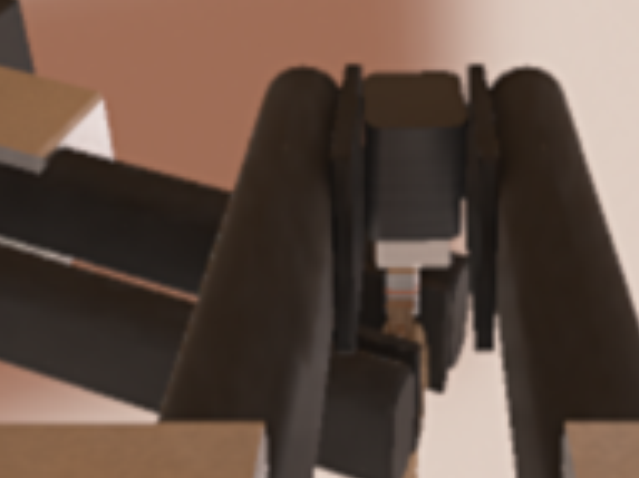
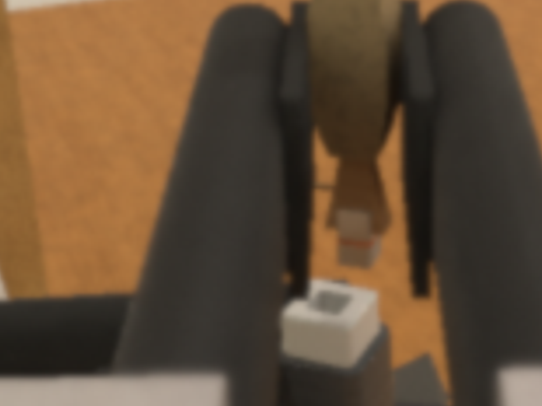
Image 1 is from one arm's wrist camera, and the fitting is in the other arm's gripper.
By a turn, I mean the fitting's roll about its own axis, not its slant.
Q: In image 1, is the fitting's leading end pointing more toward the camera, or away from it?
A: Toward

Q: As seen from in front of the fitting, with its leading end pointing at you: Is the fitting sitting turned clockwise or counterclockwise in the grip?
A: Counterclockwise

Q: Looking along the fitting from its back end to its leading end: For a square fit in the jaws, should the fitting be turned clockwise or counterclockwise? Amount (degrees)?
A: 18 degrees counterclockwise

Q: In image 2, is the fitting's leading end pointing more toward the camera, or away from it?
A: Away
